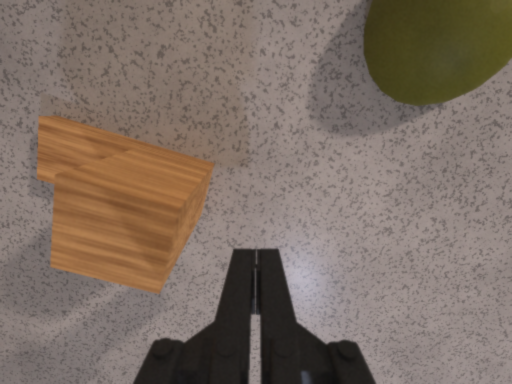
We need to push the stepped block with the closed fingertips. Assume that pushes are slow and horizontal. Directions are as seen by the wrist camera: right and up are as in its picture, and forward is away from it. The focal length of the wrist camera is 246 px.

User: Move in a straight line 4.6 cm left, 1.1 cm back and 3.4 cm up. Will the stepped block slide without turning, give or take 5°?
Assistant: No.

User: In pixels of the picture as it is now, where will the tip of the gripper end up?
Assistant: (140, 192)

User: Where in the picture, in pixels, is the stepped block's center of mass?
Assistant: (140, 192)
